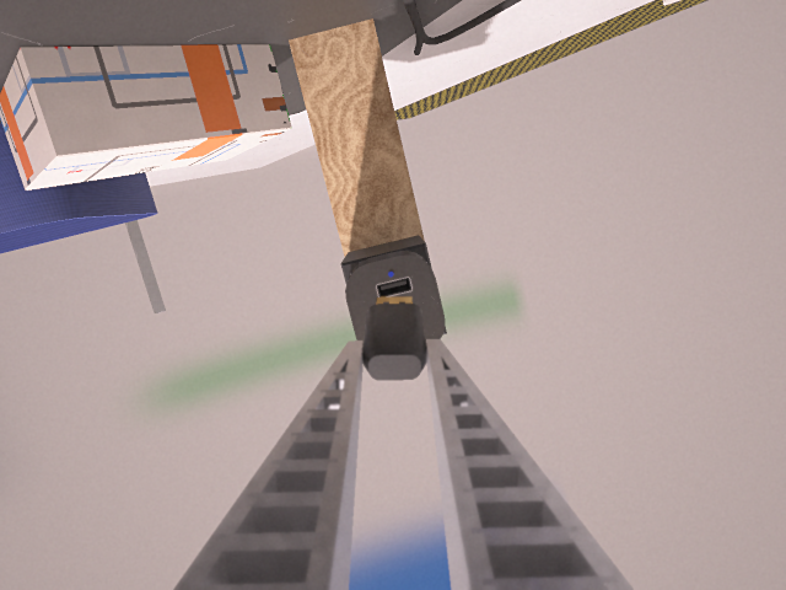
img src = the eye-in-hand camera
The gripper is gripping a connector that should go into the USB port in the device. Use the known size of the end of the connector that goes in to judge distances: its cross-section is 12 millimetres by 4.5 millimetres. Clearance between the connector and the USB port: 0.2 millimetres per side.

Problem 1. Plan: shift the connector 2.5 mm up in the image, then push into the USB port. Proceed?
No. Tilt the connector's tail end 11° up in the image, pivoting on its leading end. Turn it 12° counterclockwise, as seen from its tail end. Then make that move, and push it straight in.
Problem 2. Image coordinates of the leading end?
(394, 302)
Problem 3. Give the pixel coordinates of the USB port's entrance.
(394, 287)
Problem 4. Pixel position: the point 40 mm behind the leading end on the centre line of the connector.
(394, 356)
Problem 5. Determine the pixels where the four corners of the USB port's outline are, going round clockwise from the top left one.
(376, 285), (409, 277), (412, 290), (379, 298)
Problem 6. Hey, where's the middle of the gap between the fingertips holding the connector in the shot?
(394, 347)
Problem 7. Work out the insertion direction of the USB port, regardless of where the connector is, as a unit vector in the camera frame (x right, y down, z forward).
[-0.02, -0.17, 0.99]
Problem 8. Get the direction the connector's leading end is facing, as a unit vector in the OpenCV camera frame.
[0.00, -0.36, 0.93]
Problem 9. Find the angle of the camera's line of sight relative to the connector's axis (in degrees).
22°
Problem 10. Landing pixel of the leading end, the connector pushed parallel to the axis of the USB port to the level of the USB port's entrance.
(393, 294)
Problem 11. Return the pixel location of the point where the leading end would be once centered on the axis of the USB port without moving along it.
(395, 295)
